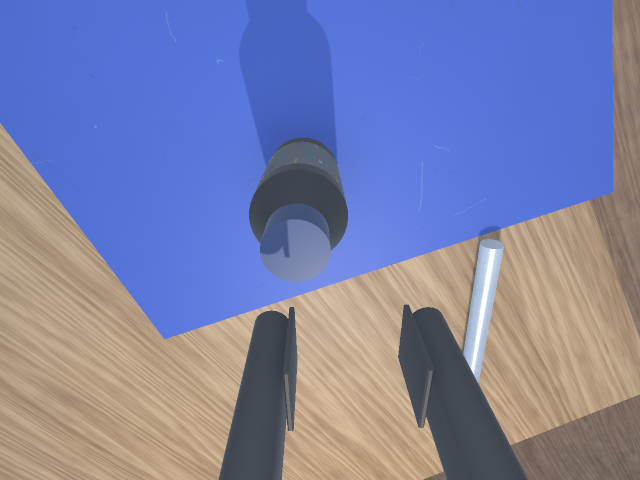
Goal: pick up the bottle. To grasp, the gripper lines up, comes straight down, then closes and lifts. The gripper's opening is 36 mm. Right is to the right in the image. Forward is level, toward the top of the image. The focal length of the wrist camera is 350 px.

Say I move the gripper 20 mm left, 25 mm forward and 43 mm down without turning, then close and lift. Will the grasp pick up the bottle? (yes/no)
yes

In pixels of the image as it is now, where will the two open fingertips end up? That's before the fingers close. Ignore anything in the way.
[251, 219] and [336, 217]

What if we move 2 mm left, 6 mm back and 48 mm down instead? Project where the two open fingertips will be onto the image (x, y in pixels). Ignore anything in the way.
[296, 274] and [372, 272]

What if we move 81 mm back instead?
[301, 474] and [382, 472]

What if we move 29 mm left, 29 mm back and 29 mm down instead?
[236, 340] and [315, 339]

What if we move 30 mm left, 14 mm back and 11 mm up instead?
[204, 389] and [312, 386]

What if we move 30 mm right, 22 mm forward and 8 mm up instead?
[395, 293] and [516, 291]

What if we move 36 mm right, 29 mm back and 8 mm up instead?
[396, 409] and [494, 407]

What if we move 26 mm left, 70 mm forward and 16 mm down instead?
[204, 114] and [326, 112]

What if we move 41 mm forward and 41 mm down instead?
[297, 183] and [387, 181]
